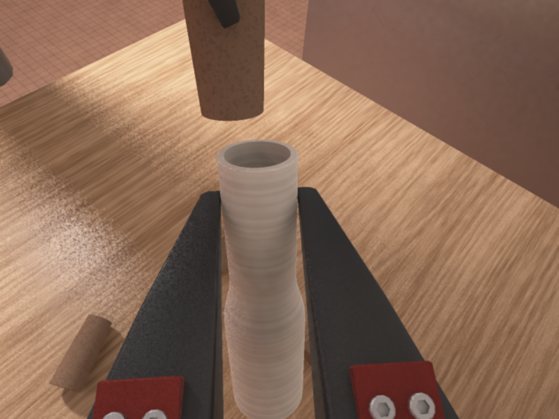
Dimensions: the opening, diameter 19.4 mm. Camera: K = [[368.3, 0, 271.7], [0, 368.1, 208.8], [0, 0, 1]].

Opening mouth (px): (257, 153)
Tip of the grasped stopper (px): (232, 111)
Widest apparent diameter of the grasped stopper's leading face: 62 px
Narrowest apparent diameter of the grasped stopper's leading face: 18 px
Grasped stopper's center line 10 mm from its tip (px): (229, 72)
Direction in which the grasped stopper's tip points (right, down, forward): [0.02, 0.85, 0.52]
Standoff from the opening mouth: 12.8 mm
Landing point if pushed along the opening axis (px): (236, 155)
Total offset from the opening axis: 6.1 mm
